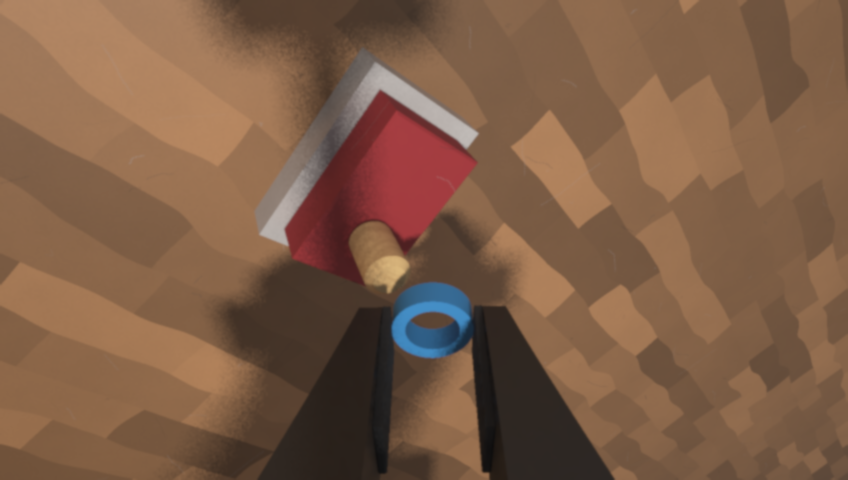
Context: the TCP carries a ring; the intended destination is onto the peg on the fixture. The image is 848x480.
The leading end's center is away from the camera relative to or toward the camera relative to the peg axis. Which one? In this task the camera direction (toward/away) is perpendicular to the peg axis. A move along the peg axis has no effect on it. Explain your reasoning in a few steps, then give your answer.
Leading end at (432, 310), peg at (389, 279)
Gap along the axis ≈ 11.2 mm
Pushed straight on, it lands at (418, 284)
Its miss has a component of 17.5 px away from the camera
Scale that way ≈ 2.62 px/mm
Offset = 17.5 / 2.62 = 6.7 mm
Answer: Away

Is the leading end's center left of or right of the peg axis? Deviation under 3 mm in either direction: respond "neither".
Right

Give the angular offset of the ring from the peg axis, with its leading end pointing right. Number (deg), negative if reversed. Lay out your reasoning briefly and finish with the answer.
Leading end at (432, 310)
10 mm back along its center line: (432, 339)
If it were straight, that would be at (446, 336)
The difference has a component of 13.2 px left
At about 3.97 px/mm, that's 13.2 / 3.97 = 3.3 mm
Its back end leans asin(3.3 / 10) = 19° that way, so its leading end points right
Answer: 19
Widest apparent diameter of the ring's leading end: 78 px
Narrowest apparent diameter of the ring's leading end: 55 px
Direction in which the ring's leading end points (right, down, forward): [0.00, -0.62, 0.79]
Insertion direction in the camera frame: [-0.34, -0.56, 0.76]
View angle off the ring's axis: 45°
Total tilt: 20°
